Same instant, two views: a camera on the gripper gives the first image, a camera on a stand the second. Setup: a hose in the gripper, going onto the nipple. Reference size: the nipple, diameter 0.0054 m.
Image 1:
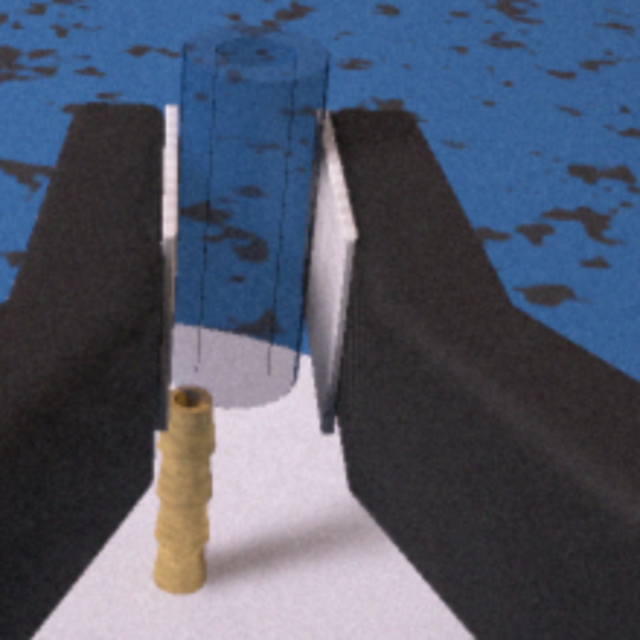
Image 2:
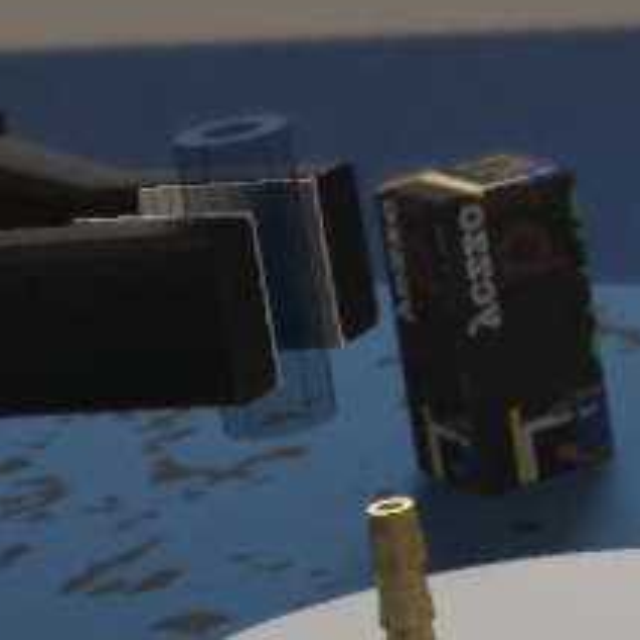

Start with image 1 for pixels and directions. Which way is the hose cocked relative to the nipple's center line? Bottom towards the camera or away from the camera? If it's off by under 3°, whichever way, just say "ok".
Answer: ok
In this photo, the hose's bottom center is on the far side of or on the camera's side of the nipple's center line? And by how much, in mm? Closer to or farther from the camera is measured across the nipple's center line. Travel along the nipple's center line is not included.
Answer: 8.1 mm to the camera's side
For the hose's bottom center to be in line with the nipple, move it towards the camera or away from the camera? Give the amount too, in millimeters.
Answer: 8.1 mm away
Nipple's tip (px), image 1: [189, 399]
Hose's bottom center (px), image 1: [232, 371]
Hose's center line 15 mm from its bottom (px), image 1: [245, 209]
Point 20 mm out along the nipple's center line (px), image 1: [198, 204]
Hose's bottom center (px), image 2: [281, 423]
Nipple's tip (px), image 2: [389, 506]
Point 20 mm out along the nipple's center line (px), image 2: [356, 297]
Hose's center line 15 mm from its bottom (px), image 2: [253, 266]
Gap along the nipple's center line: 9.1 mm
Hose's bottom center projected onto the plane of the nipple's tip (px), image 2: [296, 518]
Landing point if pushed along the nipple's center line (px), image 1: [226, 457]
